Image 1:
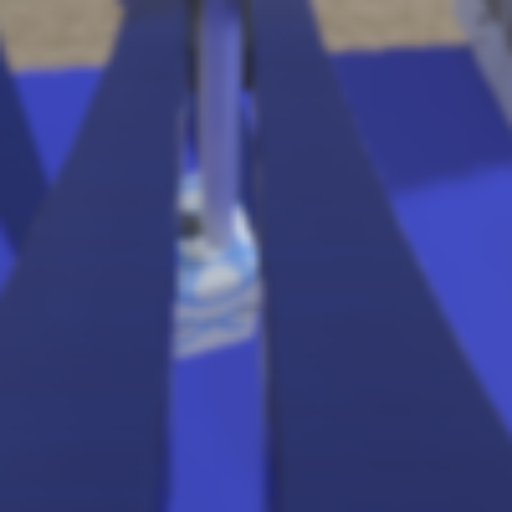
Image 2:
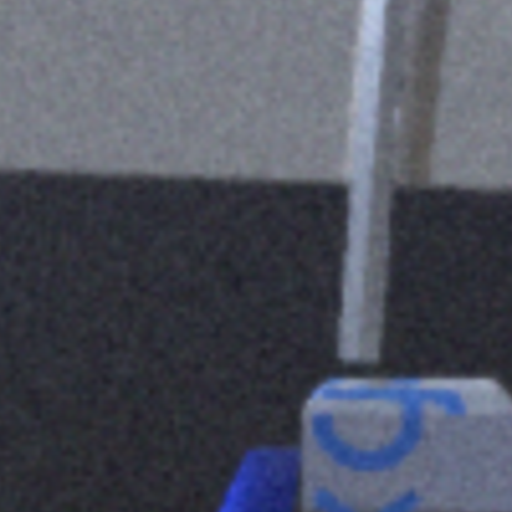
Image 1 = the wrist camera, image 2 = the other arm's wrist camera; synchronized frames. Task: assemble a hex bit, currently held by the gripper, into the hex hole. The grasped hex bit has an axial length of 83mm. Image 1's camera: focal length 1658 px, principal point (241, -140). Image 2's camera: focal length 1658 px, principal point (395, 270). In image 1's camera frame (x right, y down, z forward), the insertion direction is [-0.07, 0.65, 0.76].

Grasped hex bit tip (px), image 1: (218, 236)
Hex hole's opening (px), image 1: (187, 226)
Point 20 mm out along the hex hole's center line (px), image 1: (196, 132)
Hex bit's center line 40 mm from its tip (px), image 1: (219, 37)
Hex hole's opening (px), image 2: (387, 384)
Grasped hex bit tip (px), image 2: (359, 360)
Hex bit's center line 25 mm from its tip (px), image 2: (381, 70)
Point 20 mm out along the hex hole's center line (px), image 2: (390, 146)
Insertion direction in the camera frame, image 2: [-0.01, 1.00, 0.02]
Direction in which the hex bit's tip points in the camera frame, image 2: [-0.08, 1.00, 0.02]
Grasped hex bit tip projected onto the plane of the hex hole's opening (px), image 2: (359, 380)
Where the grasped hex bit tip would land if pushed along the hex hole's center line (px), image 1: (217, 244)
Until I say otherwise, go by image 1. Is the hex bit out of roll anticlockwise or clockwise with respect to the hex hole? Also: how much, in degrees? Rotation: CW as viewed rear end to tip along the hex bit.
Unclear from this view: somewhere between 22° clockwise and 16° anticlockwise. I'd look again from closer, or from another side.
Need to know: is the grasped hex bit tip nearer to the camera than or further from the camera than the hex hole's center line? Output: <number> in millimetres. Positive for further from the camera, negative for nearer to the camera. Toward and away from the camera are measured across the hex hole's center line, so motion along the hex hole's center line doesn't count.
-1.8
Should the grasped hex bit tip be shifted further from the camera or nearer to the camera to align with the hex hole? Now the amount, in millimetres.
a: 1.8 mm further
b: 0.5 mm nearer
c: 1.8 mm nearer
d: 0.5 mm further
a
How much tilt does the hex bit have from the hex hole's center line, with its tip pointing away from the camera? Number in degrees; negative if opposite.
2
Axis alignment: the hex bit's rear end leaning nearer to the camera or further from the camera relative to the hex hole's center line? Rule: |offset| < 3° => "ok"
ok
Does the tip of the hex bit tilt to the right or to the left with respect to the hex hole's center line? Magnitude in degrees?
Right, 3°
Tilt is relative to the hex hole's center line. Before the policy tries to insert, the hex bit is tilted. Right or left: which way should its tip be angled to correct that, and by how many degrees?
Left, 3 degrees
